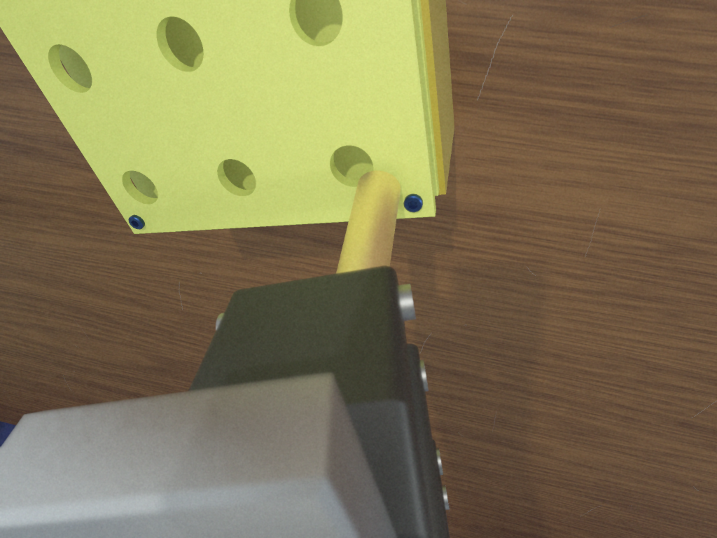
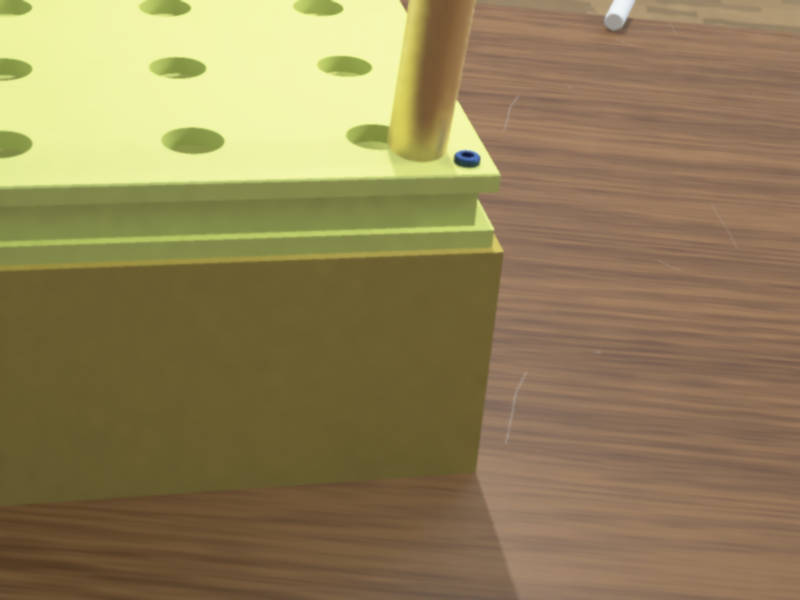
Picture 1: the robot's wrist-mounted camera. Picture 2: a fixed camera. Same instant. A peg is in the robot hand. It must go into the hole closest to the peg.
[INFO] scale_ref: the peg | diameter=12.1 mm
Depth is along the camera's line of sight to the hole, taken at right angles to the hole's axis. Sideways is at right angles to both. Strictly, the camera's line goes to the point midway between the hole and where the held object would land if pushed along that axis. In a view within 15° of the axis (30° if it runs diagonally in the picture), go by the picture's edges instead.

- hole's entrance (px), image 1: (351, 166)
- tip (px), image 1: (379, 187)
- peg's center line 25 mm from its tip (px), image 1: (365, 256)
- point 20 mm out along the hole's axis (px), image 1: (332, 204)
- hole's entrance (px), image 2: (376, 136)
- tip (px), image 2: (417, 143)
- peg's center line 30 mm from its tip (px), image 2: (439, 13)
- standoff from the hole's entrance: 1 mm
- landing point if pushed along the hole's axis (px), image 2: (416, 149)
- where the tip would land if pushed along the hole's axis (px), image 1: (379, 185)

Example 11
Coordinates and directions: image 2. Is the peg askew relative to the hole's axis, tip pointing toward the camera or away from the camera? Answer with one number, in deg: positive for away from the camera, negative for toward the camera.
12

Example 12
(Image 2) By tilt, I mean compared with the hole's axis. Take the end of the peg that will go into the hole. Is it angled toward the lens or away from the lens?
Away from the lens

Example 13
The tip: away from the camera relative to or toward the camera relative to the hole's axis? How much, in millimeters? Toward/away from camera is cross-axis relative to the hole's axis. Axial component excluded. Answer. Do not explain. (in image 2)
toward, 5 mm

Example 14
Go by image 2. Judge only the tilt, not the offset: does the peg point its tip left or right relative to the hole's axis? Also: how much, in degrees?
left, 4 deg

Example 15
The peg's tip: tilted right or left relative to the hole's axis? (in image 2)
left

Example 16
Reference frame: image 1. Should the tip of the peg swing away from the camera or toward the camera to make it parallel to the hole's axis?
away

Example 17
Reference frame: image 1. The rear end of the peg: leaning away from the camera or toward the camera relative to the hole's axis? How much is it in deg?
away, 10 deg

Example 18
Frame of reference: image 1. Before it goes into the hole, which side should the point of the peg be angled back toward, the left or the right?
It should be angled back toward the right.

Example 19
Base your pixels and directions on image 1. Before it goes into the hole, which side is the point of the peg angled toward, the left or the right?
It's angled toward the left.

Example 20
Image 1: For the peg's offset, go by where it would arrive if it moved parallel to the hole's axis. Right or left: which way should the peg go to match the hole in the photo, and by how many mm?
Left, 9 mm
